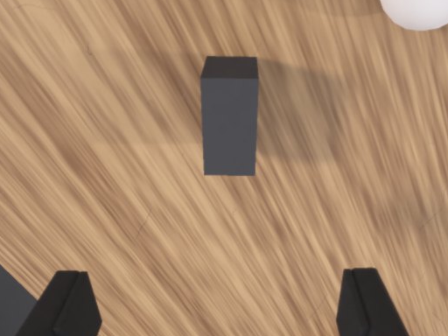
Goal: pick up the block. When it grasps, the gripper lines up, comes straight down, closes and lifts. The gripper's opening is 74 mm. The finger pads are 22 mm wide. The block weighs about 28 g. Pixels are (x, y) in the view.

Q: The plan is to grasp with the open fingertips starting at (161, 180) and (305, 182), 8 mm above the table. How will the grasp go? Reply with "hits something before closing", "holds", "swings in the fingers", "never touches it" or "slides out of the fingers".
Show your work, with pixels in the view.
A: Way in: clear.
Between the pads: nothing. They close 7 mm to the side of it.
Answer: never touches it
